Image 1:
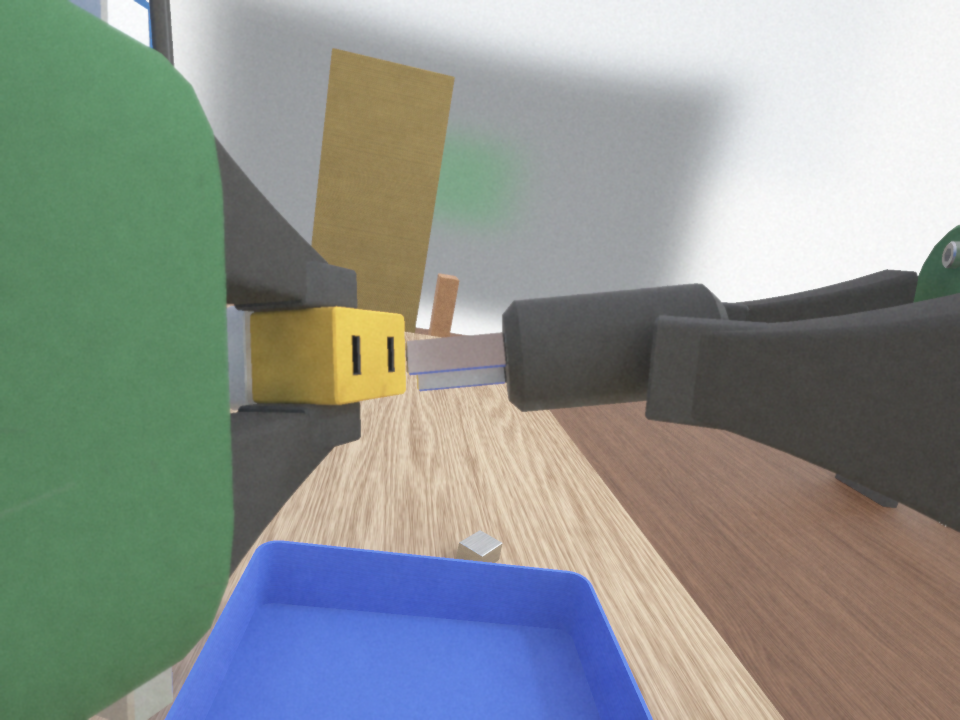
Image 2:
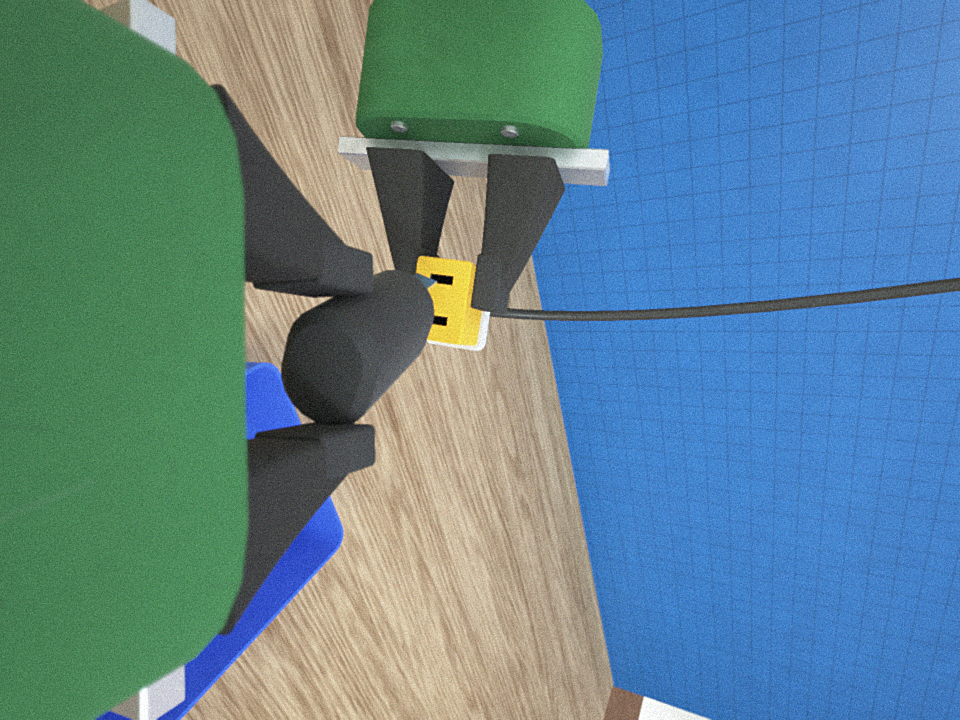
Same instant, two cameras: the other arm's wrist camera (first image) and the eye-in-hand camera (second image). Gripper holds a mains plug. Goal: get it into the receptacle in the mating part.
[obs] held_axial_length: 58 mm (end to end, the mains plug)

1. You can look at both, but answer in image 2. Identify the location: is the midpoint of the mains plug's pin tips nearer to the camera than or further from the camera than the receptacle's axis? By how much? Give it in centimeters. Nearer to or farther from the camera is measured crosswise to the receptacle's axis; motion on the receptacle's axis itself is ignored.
Further, 0.26 cm

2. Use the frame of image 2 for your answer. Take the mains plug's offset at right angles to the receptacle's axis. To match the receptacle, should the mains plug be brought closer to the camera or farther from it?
Closer

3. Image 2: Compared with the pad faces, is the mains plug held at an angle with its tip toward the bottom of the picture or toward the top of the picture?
Up

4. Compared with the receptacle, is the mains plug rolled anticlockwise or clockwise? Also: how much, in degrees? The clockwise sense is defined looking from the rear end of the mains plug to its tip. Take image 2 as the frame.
Clockwise, 17°

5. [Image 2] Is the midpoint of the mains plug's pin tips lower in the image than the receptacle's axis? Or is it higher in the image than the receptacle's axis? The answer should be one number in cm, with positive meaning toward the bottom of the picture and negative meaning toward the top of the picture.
0.12

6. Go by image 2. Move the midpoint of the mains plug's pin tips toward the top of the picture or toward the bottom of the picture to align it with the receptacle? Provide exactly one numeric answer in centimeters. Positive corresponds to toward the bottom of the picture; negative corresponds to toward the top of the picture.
-0.12

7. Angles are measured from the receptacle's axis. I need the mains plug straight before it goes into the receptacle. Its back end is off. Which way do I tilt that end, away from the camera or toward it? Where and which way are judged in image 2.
Away from the camera.

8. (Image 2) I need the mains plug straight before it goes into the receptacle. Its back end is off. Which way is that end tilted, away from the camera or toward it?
Toward the camera.

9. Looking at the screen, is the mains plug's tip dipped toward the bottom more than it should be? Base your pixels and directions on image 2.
No

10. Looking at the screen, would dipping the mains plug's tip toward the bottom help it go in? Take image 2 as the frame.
Yes

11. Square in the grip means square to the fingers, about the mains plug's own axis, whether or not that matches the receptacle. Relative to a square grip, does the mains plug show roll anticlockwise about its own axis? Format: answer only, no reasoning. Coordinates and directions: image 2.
No
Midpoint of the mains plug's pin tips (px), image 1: (411, 367)
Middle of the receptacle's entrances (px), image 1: (374, 354)
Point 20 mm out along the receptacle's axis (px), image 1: (465, 352)
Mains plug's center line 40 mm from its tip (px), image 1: (613, 349)
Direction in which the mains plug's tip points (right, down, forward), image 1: [-1.00, 0.09, 0.02]
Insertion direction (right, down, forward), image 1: [-0.93, 0.02, 0.37]
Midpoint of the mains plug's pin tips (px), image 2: (420, 298)
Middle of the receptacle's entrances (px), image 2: (438, 299)
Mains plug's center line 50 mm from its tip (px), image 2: (342, 359)
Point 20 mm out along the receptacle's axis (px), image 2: (414, 292)
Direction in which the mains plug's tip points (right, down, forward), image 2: [0.23, -0.37, 0.90]
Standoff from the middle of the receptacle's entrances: 0.81 cm
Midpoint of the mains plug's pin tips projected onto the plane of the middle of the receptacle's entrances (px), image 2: (429, 301)
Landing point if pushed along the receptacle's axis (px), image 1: (377, 368)
